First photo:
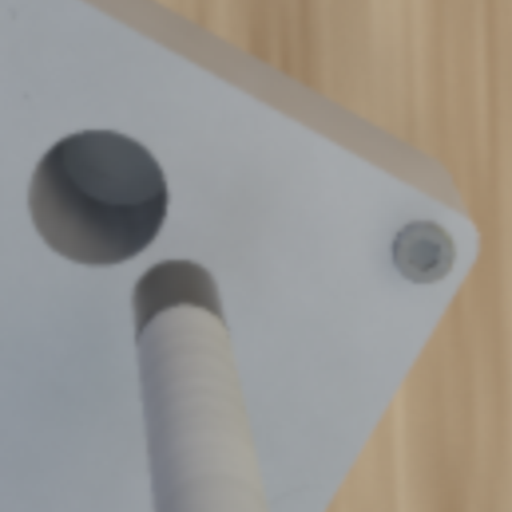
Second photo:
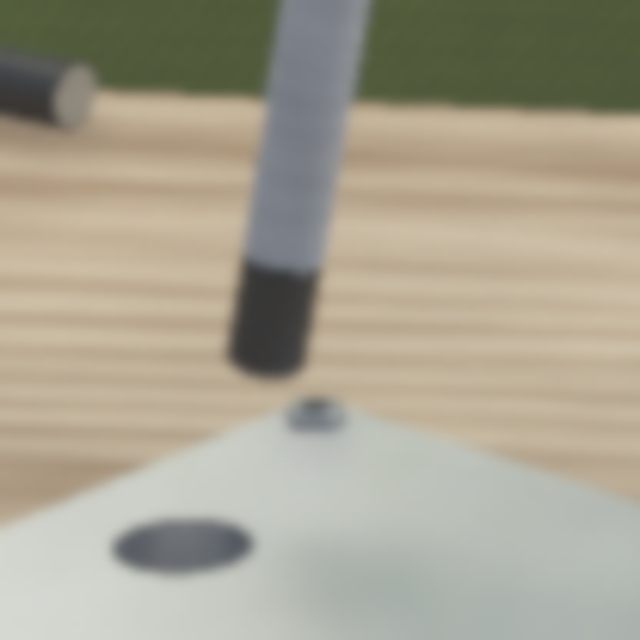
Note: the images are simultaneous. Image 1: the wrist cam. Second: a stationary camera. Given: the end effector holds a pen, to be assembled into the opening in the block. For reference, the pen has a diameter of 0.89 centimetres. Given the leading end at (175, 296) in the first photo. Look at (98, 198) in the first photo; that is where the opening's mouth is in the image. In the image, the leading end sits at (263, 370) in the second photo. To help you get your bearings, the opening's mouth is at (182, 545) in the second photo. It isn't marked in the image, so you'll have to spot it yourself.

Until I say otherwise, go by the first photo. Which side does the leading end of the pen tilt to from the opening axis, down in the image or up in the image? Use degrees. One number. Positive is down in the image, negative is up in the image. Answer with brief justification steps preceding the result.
Leading end at (175, 296)
30 mm back along its center line: (197, 433)
If it were straight, that would be at (156, 386)
The difference has a component of 49.1 px down in the image
At about 11.36 px/mm, that's 49.1 / 11.36 = 4.3 mm
Its rear end leans asin(4.3 / 30) = 8° that way, so its leading end points up in the image
Answer: -8
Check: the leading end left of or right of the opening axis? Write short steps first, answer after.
Leading end at (175, 296), opening at (98, 198)
Gap along the axis ≈ 16.8 mm
Pushed straight in, it lands at (183, 257)
Its miss has a component of 84.6 px right
Scale that way ≈ 9.16 px/mm
Offset = 84.6 / 9.16 = 9.2 mm
Answer: right
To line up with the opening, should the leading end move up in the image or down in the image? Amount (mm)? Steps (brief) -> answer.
Leading end at (175, 296), opening at (98, 198)
Gap along the axis ≈ 16.8 mm
Pushed straight in, it lands at (183, 257)
Its miss has a component of 59.8 px down in the image
Scale that way ≈ 8.95 px/mm
Offset = 59.8 / 8.95 = 6.7 mm
Answer: 6.7 mm up
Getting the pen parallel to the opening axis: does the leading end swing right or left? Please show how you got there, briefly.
Leading end at (175, 296)
30 mm back along its center line: (197, 433)
If it were straight, that would be at (156, 386)
The difference has a component of 40.6 px right
At about 11.74 px/mm, that's 40.6 / 11.74 = 3.5 mm
Its rear end leans asin(3.5 / 30) = 7° that way, so its leading end points left
Answer: right
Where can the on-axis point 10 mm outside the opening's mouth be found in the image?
(89, 217)
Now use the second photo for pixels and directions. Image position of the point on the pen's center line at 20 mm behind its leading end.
(293, 192)
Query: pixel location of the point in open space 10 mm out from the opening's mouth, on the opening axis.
(181, 458)
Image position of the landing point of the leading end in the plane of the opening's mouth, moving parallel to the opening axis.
(265, 515)
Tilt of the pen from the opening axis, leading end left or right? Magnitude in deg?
10 degrees left
